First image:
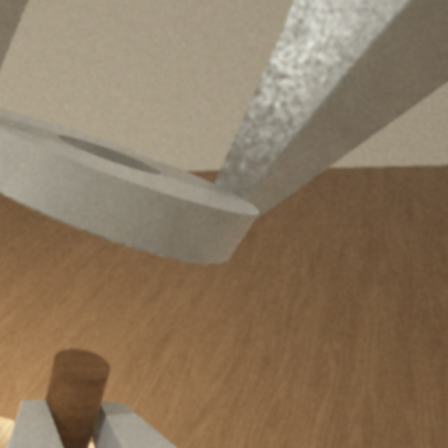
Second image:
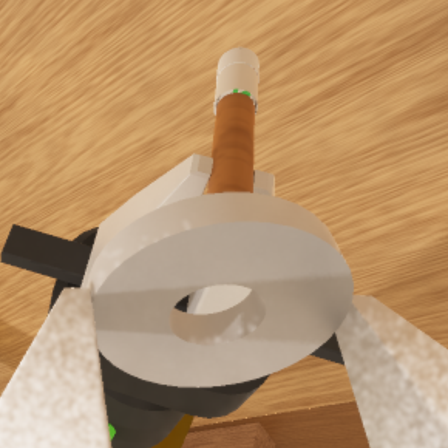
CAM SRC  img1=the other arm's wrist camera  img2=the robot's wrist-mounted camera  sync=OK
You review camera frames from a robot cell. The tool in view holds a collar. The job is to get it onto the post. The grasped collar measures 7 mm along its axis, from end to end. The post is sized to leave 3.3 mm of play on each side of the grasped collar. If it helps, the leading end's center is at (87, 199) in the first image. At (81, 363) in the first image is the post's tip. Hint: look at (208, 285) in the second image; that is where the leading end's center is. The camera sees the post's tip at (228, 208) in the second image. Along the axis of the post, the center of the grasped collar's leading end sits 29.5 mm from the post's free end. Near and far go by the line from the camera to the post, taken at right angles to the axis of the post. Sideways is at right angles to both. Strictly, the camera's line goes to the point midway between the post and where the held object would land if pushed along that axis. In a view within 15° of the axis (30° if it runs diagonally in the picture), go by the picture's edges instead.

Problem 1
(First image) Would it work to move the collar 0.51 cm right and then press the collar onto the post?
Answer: No. Swing the collar's rear end 13.8° left and 6.7° towards the camera, pivoting on its leading end. Then make that move, and guide it straight on.
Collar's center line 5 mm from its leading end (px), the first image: (101, 168)
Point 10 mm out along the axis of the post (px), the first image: (93, 316)
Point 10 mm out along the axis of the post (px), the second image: (227, 237)
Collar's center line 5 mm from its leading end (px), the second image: (214, 306)
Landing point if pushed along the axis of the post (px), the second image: (217, 190)
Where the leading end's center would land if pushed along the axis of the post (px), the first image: (55, 351)
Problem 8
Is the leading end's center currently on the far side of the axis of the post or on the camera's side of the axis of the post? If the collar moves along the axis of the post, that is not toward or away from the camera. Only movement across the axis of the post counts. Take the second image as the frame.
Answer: Camera's side
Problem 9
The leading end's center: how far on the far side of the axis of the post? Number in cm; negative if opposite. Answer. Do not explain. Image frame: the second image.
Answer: -0.48
